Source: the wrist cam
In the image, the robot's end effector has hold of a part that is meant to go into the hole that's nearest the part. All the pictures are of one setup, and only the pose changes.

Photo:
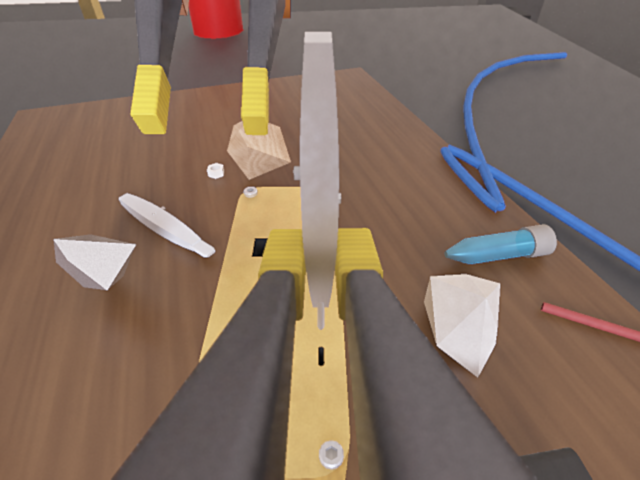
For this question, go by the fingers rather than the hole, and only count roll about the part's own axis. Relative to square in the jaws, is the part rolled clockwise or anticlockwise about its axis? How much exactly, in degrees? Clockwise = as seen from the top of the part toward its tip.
0.0°

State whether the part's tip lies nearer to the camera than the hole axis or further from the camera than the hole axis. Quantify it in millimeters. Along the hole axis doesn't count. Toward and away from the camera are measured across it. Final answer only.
0.0 mm

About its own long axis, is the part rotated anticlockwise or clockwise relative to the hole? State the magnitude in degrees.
0.0°

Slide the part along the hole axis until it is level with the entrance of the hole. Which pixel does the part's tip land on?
(321, 356)

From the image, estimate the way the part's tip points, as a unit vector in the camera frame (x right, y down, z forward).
[0.01, 0.73, 0.68]

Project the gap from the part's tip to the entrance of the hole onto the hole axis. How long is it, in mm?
19.6 mm

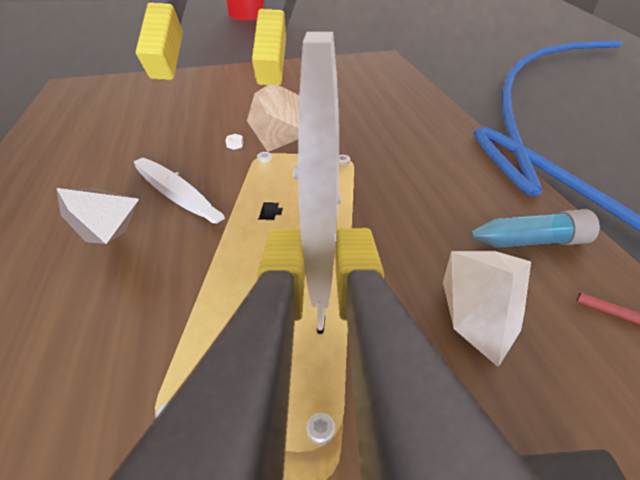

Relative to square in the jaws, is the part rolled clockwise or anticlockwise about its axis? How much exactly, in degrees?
5.3° clockwise

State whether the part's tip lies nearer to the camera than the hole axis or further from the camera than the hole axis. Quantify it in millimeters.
0.0 mm

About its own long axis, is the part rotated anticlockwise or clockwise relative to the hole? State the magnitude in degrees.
0.0°

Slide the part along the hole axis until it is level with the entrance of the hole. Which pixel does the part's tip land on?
(321, 323)

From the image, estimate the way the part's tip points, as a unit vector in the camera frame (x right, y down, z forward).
[0.01, 0.73, 0.68]

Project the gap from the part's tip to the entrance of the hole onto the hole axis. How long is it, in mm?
1.0 mm

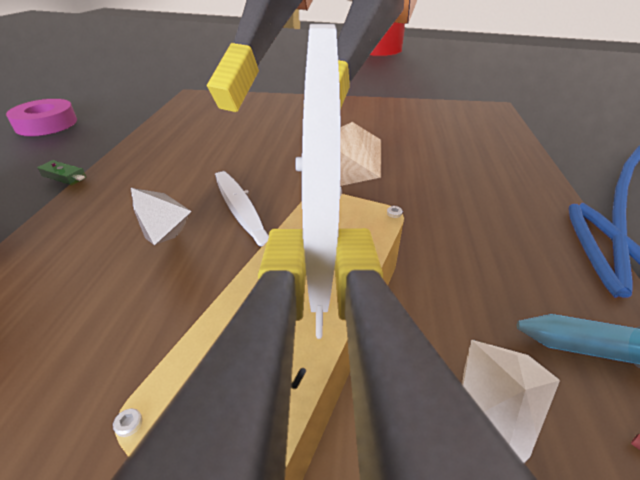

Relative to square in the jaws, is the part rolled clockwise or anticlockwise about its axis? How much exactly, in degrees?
0.1° anticlockwise

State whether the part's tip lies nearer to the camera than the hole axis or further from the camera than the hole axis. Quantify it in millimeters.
8.5 mm further

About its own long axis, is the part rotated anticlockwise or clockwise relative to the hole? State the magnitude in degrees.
24.7° anticlockwise

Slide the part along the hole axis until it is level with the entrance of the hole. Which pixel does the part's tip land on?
(319, 352)

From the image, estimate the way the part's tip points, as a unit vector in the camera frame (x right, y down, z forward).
[-0.01, 0.81, 0.58]

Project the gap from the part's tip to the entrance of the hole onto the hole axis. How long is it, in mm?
10.7 mm

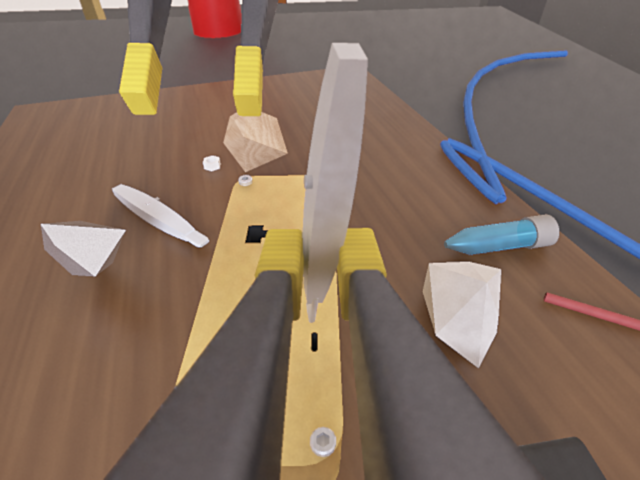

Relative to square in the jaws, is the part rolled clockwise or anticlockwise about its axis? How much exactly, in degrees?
9.7° anticlockwise

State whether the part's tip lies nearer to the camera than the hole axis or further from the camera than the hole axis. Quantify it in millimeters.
2.2 mm further

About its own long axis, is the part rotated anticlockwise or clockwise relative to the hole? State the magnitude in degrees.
10.3° anticlockwise

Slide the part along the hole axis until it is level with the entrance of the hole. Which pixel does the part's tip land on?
(311, 336)

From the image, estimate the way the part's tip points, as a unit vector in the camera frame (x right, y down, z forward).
[-0.09, 0.66, 0.74]

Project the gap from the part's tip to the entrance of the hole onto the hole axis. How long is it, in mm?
11.3 mm

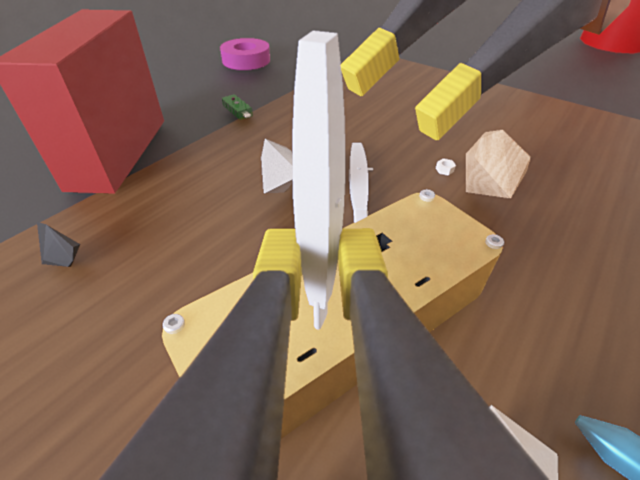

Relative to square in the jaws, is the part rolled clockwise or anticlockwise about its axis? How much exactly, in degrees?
22.2° clockwise

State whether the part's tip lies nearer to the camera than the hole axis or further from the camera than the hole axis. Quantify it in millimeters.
2.9 mm further

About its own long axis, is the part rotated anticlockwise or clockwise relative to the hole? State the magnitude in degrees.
32.6° anticlockwise

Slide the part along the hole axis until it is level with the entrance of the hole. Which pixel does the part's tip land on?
(320, 346)

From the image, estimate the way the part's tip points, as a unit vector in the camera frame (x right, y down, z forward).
[0.01, 0.73, 0.68]

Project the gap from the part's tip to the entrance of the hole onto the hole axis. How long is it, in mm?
14.4 mm

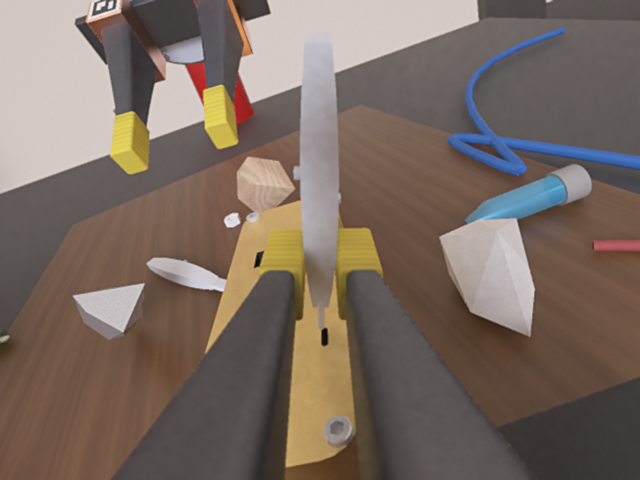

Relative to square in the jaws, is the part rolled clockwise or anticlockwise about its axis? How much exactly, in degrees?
0.0°

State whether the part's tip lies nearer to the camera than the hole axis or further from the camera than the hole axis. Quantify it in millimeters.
2.7 mm further

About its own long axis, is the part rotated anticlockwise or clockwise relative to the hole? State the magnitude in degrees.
2.6° clockwise

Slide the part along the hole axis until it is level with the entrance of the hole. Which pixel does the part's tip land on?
(324, 330)

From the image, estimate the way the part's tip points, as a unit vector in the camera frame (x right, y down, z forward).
[0.01, 0.73, 0.68]

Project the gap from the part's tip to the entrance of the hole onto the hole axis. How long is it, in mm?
3.5 mm

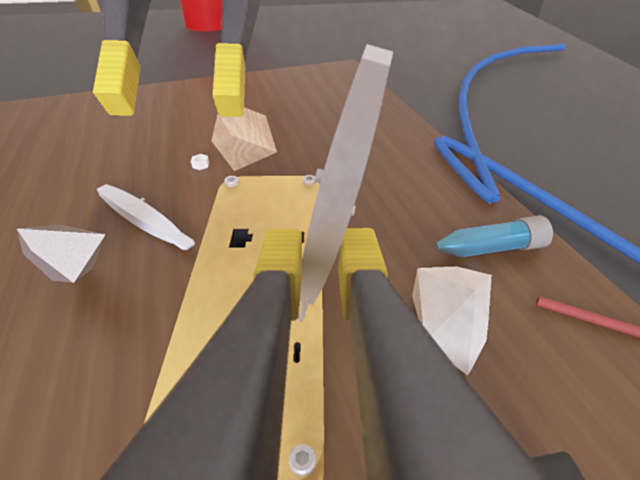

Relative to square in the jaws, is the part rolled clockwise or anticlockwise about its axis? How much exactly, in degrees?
12.8° clockwise

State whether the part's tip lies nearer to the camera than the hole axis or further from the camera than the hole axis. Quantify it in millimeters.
6.5 mm further

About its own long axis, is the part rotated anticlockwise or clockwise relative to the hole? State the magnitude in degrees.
12.3° clockwise

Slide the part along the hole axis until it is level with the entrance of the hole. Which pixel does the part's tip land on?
(303, 333)

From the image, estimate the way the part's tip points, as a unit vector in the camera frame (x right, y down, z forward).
[-0.18, 0.65, 0.73]

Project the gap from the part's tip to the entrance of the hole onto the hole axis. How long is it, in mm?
10.4 mm

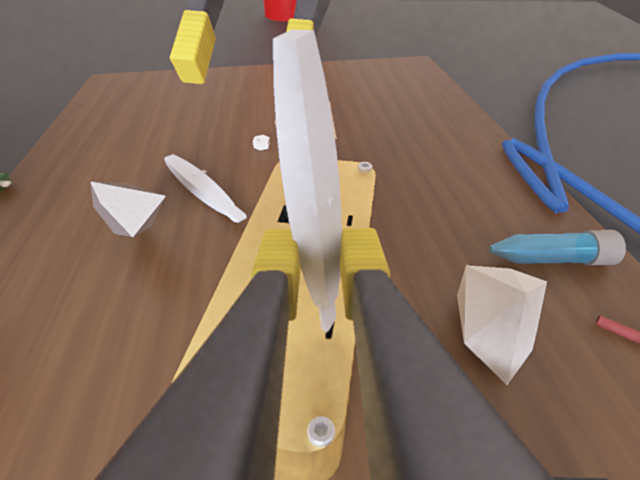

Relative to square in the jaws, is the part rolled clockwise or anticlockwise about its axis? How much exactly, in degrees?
29.9° clockwise

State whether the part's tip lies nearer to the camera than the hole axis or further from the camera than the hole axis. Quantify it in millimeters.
1.6 mm nearer

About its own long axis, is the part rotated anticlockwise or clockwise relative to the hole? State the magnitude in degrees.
19.5° clockwise

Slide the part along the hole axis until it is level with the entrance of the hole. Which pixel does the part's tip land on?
(329, 333)

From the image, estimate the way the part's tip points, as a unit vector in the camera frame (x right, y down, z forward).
[0.09, 0.75, 0.65]

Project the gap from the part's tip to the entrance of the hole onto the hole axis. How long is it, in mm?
4.8 mm
